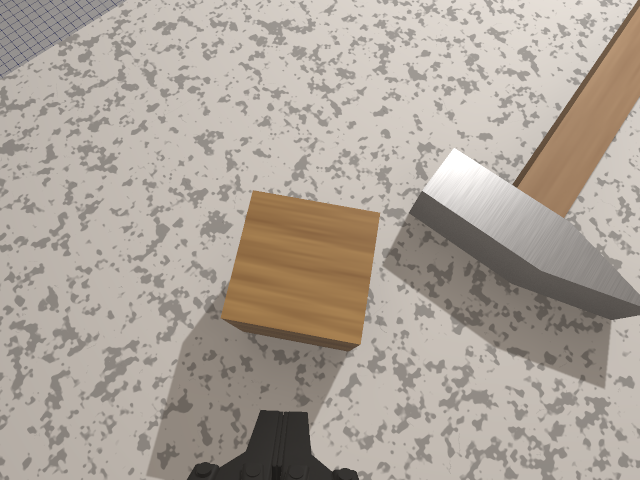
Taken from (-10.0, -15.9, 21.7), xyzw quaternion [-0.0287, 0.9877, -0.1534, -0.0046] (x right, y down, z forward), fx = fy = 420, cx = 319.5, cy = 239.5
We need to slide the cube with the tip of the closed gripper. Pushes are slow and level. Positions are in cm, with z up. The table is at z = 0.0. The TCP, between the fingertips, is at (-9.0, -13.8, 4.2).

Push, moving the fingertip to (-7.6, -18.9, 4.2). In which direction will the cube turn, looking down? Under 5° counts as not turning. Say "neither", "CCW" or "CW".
CW

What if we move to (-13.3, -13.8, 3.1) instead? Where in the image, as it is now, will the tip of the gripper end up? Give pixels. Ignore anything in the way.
(390, 431)

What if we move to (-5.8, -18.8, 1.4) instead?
(230, 306)
